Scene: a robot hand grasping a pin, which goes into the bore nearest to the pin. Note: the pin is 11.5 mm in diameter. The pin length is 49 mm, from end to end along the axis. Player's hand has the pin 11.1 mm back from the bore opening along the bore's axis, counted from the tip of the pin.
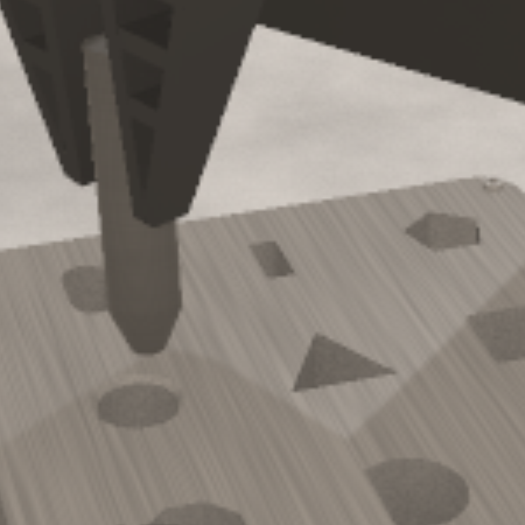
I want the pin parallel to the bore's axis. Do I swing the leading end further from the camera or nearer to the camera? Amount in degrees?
further, 6 deg

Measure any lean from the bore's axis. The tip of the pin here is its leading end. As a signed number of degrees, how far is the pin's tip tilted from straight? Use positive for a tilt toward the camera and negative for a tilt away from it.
+6°

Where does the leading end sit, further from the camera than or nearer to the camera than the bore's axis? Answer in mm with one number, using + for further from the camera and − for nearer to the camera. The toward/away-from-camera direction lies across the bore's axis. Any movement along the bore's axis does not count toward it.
-1.6
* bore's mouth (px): (137, 400)
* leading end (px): (148, 347)
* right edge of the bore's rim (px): (178, 398)
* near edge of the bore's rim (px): (139, 424)
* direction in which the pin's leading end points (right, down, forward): [0.03, 0.85, 0.53]
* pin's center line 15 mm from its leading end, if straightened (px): (143, 264)
